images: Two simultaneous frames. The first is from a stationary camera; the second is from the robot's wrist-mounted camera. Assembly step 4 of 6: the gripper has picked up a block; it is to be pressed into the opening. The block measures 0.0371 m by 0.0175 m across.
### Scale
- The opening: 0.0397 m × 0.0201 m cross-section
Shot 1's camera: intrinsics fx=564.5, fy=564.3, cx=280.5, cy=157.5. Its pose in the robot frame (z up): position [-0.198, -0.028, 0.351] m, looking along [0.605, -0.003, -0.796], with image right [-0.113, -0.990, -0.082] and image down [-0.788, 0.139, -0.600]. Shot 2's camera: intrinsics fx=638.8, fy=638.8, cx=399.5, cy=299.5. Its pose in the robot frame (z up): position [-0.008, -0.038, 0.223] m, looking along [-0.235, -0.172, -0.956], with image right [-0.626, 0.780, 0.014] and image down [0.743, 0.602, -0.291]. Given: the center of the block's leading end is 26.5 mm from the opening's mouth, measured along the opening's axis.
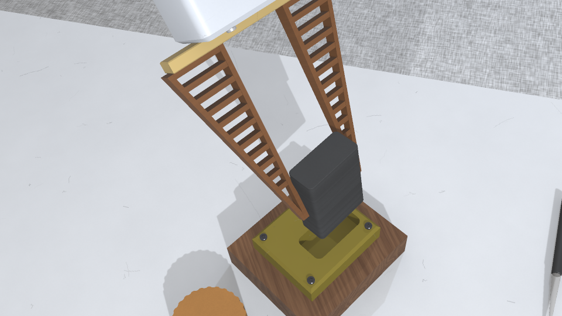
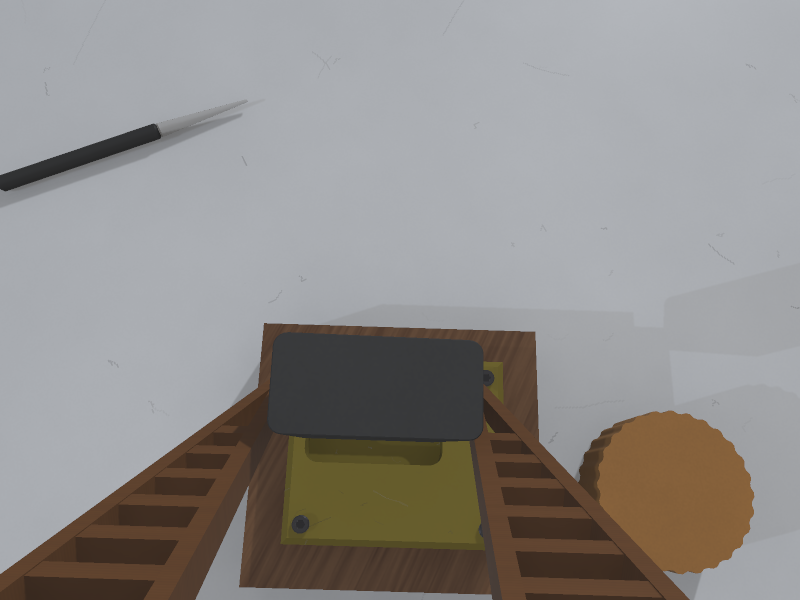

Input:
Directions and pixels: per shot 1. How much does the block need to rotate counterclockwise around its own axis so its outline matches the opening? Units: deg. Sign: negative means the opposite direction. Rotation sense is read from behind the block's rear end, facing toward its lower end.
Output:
0
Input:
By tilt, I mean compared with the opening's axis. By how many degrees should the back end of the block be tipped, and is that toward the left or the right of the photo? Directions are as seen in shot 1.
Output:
5°, toward the right.
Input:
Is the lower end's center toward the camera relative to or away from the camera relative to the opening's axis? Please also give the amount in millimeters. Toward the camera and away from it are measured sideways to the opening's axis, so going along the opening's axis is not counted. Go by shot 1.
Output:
Toward, 1.8 mm
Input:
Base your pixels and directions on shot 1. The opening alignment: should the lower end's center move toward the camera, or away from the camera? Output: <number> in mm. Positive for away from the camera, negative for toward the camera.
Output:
1.8
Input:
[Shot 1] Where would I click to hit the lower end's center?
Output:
[333, 211]
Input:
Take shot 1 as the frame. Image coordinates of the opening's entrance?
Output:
[329, 230]
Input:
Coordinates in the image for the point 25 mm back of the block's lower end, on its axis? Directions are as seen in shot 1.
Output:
[329, 188]
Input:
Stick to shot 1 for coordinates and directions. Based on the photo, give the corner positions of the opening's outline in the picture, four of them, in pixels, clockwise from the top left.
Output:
[296, 241], [339, 202], [362, 220], [319, 261]
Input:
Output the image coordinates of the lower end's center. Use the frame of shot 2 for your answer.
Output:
[370, 404]
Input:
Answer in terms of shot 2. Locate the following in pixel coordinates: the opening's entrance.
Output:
[374, 428]
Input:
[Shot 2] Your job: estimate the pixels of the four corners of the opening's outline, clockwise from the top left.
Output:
[308, 391], [442, 395], [442, 465], [303, 461]
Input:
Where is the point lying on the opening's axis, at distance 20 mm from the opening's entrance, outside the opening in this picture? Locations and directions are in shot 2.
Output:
[372, 420]
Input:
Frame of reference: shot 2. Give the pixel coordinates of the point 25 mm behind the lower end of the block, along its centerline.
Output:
[373, 397]
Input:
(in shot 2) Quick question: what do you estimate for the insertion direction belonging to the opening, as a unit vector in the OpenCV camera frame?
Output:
[-0.01, 0.29, 0.96]
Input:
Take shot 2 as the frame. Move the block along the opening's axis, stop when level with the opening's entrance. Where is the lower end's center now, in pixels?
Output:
[372, 416]
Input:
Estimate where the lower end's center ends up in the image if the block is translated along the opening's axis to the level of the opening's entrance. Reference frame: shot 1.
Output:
[333, 233]
